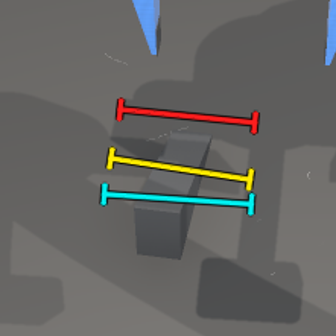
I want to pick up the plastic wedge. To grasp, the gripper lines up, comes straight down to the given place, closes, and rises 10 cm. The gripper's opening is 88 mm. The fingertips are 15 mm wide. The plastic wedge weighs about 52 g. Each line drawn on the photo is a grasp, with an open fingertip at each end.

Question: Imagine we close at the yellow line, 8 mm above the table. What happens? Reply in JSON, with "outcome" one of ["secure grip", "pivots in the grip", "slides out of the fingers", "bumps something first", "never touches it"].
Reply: {"outcome": "secure grip"}
